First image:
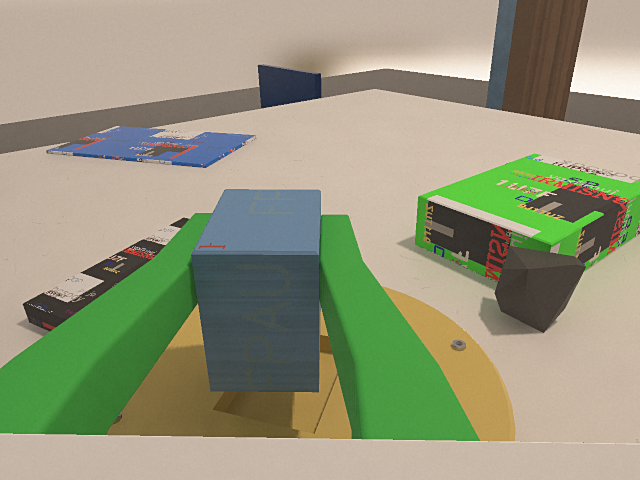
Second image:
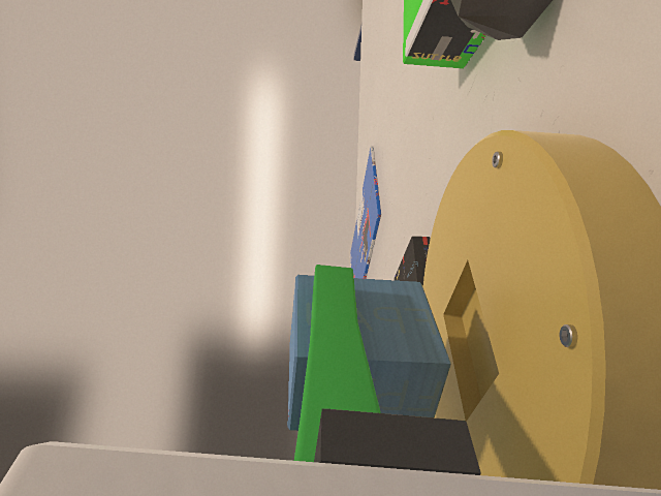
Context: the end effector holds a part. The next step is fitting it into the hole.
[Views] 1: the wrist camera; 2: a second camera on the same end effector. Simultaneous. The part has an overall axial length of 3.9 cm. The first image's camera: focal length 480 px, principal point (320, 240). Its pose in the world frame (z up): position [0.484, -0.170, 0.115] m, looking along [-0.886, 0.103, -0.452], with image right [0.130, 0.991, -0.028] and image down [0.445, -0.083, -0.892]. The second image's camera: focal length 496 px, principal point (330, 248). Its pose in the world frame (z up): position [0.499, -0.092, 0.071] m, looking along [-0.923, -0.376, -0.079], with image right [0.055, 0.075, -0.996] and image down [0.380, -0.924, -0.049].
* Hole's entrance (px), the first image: (288, 372)
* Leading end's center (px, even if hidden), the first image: (272, 345)
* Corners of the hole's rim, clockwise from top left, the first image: (268, 325), (351, 340), (314, 433), (212, 409)
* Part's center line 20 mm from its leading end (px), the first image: (268, 283)
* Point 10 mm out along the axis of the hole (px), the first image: (285, 344)
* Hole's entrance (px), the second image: (466, 339)
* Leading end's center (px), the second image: (425, 353)
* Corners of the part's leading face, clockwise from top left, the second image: (422, 284), (451, 363), (430, 431), (407, 346)
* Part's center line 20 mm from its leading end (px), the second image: (357, 350)
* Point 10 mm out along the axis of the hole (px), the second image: (433, 338)
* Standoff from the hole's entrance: 12 mm
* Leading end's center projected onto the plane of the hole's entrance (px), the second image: (467, 355)
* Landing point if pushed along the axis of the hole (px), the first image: (275, 379)
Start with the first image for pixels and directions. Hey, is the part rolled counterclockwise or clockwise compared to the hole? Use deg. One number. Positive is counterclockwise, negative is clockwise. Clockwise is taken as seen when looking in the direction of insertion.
16.7
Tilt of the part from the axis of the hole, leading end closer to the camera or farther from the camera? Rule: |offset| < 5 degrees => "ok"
ok
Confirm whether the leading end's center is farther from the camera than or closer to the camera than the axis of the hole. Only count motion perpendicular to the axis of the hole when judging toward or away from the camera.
Closer
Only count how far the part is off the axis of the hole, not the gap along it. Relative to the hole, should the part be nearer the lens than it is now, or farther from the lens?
Farther
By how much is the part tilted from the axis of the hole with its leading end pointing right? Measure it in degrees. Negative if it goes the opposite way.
-1.4
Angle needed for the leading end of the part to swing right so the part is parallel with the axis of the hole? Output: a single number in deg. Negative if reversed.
1.4
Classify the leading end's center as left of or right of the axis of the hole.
Left
